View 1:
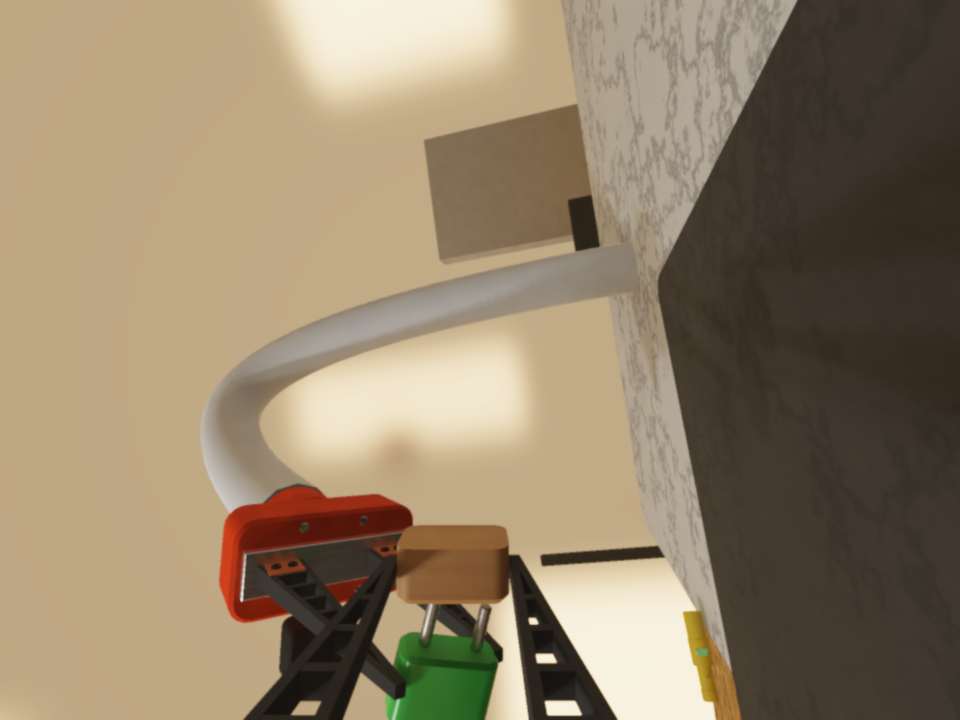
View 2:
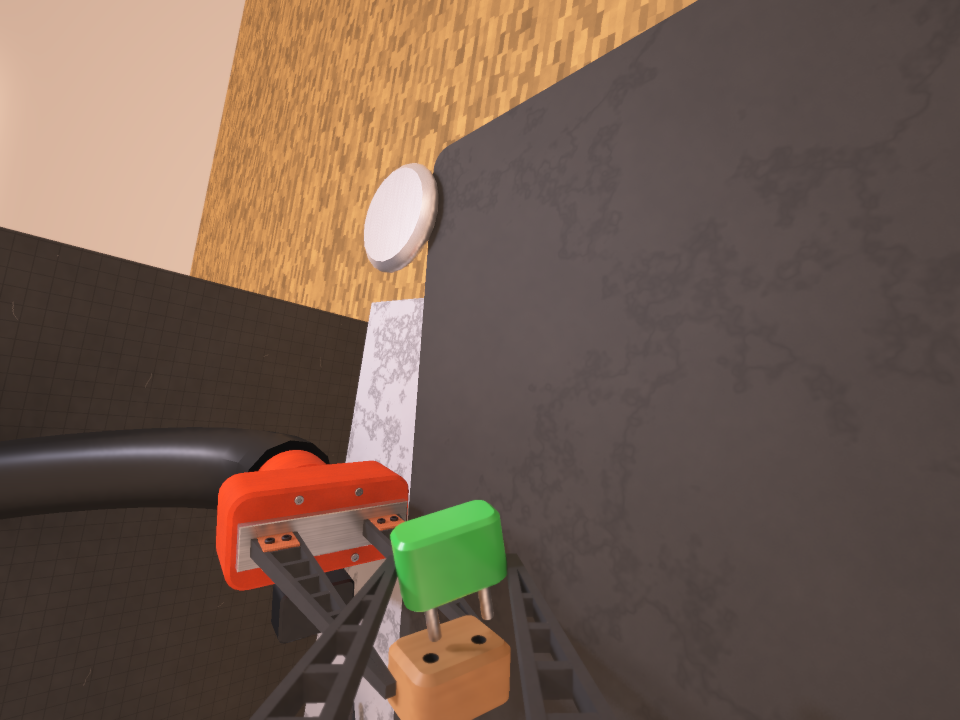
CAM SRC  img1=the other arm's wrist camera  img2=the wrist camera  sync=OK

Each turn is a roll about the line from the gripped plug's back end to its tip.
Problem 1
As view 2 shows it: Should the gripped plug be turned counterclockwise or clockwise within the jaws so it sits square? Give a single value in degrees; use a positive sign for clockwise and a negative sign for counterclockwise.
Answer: 21
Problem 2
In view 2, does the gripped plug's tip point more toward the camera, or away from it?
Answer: away
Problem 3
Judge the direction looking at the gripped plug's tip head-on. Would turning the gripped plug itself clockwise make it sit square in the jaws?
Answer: no
